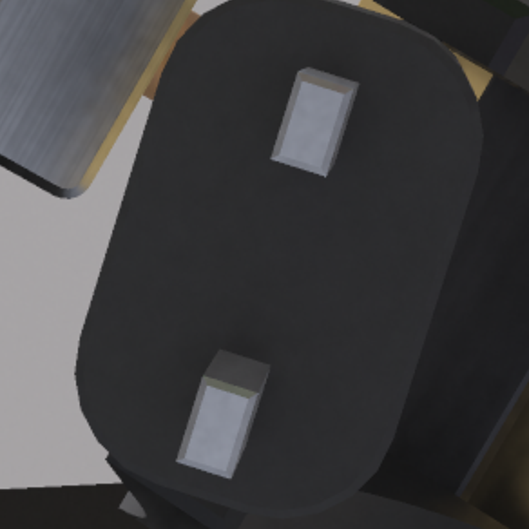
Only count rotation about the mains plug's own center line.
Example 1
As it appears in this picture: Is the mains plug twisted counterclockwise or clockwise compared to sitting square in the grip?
counterclockwise

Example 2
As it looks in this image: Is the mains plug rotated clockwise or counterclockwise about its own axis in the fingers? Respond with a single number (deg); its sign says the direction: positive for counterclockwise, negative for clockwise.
+13

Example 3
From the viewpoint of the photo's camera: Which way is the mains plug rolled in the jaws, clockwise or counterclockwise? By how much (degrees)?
counterclockwise, 13°
